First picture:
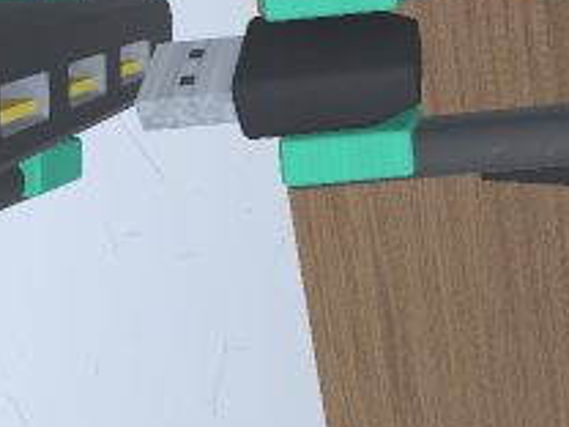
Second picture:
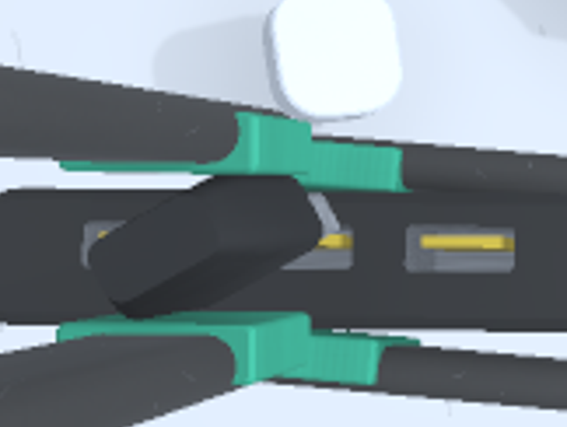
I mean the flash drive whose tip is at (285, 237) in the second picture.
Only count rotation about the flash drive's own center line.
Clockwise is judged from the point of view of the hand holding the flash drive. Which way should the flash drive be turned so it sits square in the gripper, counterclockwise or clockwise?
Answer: Clockwise

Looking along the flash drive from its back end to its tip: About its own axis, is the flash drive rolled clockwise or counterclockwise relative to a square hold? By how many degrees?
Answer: Counterclockwise, 30°

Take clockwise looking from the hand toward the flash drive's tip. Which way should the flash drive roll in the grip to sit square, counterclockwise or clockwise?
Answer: Clockwise
